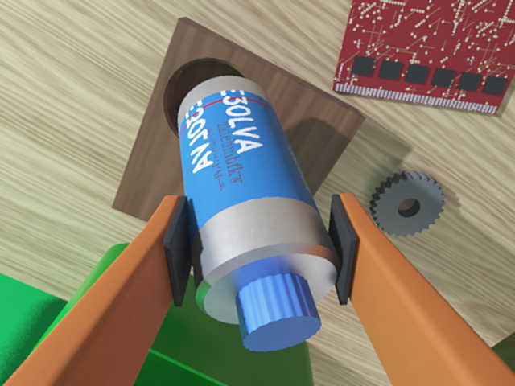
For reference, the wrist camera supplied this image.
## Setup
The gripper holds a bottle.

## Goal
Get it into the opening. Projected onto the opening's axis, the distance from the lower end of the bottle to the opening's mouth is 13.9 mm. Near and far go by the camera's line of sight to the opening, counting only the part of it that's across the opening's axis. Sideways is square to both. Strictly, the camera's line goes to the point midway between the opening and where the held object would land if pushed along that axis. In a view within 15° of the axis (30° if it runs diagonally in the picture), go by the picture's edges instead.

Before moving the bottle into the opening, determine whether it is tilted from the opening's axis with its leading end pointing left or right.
Left
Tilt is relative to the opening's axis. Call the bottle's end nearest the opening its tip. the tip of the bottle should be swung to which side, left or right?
right
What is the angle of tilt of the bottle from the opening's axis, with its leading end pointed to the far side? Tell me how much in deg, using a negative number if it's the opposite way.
-12.6
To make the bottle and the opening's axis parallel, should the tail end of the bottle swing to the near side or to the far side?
Near side
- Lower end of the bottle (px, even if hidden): [225, 117]
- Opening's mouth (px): [211, 108]
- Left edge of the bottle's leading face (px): [183, 108]
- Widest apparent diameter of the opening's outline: 93 px
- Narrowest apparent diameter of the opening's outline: 87 px
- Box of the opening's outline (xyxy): [166, 61, 256, 150]
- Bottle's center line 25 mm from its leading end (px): [235, 153]
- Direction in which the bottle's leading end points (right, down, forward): [-0.21, -0.71, 0.67]
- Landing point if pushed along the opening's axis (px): [228, 109]
